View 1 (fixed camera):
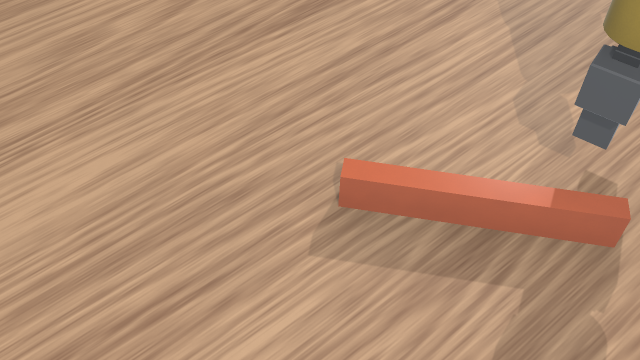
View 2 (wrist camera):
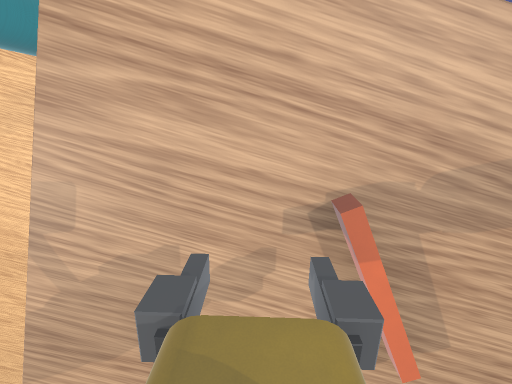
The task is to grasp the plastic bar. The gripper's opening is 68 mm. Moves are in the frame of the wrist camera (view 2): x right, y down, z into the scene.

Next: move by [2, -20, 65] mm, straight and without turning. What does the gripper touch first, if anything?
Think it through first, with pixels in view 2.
Path of the gripper's tip: [259, 269] to [260, 227]
Height above the table: 47 mm to -20 mm
After 49 mm, a finger hits the table at [301, 226].
Answer: The table

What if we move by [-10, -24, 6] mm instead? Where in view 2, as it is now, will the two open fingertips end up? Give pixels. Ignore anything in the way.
[196, 231] and [293, 233]

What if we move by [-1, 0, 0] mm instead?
[207, 267] and [307, 270]
